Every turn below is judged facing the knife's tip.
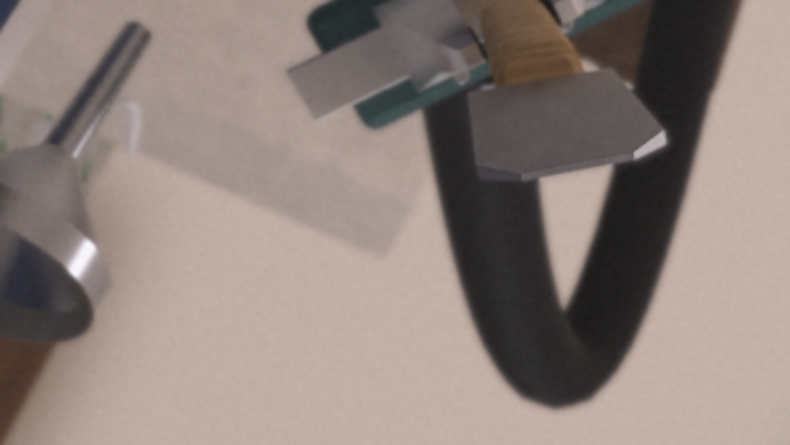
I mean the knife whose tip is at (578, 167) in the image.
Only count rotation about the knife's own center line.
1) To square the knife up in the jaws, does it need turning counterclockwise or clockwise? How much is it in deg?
15° counterclockwise
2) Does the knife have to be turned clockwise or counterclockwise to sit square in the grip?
counterclockwise
